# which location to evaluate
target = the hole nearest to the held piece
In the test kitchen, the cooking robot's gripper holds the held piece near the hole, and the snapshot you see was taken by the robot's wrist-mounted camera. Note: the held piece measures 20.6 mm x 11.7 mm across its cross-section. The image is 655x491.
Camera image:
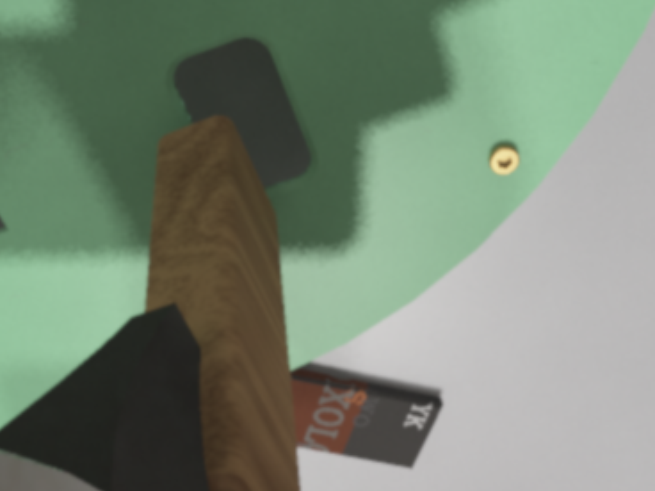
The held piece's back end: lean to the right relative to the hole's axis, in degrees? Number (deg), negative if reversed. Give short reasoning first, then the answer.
Tip at [218, 180]
50 mm back along its center line: [221, 410]
If it were straight, that would be at [204, 401]
The difference has a component of 17.1 px to the right
At about 9.01 px/mm, that's 17.1 / 9.01 = 1.9 mm
Its back end leans asin(1.9 / 50) = 2° that way, so its tip points to the left
Answer: 2
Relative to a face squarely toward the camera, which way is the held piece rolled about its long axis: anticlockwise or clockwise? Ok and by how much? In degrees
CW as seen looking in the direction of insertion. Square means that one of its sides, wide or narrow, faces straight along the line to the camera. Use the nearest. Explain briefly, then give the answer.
Across its tip, its midline runs from [188, 191] to [249, 169]
Square to the camera, that would run from [185, 180] to [251, 180]
So it's rolled about 23° anticlockwise
Answer: 23 deg anticlockwise
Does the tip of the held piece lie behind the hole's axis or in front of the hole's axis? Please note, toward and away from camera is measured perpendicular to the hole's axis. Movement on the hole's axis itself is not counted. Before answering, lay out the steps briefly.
Tip at [218, 180], hole at [244, 123]
Gap along the axis ≈ 1.6 mm
Pushed straight in, it lands at [219, 174]
Its miss has a component of 53.0 px away from the viewer
Scale that way ≈ 6.14 px/mm
Offset = 53.0 / 6.14 = 8.6 mm
Answer: Behind
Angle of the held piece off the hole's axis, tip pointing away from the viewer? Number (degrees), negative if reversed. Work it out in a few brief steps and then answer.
Tip at [218, 180]
50 mm back along its center line: [221, 410]
If it were straight, that would be at [204, 401]
The difference has a component of 9.3 px away from the viewer
At about 6.75 px/mm, that's 9.3 / 6.75 = 1.4 mm
Its back end leans asin(1.4 / 50) = 2° that way, so its tip points toward the viewer
Answer: -2
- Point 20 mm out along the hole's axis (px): [242, 192]
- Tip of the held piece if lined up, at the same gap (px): [244, 128]
